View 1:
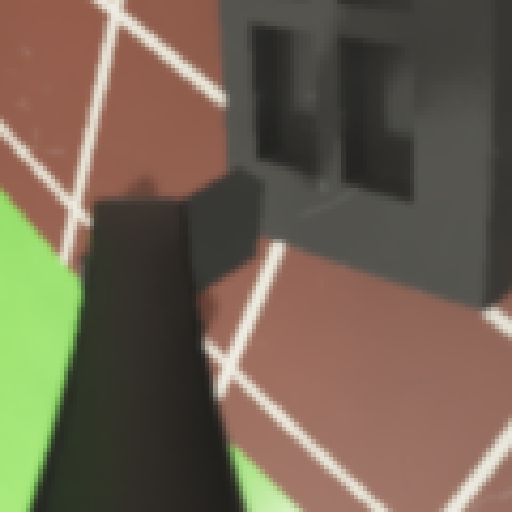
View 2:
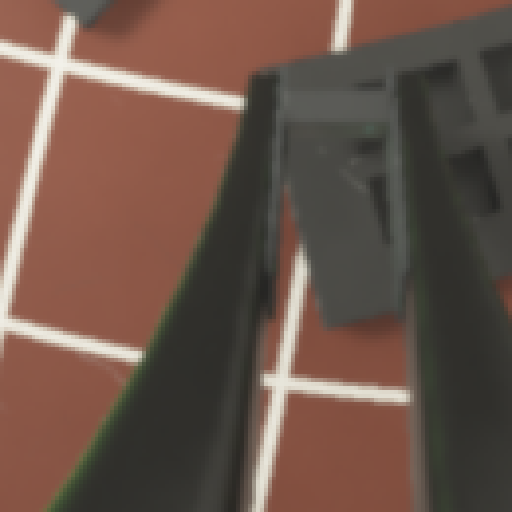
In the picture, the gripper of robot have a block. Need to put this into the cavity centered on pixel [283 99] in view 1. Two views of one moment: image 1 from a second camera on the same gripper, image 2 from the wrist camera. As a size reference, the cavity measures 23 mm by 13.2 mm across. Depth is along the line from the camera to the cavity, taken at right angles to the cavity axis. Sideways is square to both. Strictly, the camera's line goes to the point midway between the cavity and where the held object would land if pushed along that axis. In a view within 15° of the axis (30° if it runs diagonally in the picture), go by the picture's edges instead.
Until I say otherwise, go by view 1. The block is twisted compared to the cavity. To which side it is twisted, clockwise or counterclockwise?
Clockwise
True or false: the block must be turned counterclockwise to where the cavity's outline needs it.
True
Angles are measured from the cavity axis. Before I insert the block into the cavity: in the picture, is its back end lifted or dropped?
Dropped
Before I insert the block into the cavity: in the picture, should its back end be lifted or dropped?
Lifted
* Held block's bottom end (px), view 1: x=250, y=211
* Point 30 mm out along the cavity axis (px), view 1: x=131, y=156
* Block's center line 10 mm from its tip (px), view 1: x=202, y=240
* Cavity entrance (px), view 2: x=410, y=106
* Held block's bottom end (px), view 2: x=335, y=123
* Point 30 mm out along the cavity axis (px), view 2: x=450, y=80
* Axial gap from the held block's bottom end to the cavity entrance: 8.6 mm
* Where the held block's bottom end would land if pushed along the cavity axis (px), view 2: x=329, y=128
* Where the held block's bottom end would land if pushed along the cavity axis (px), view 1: x=288, y=193
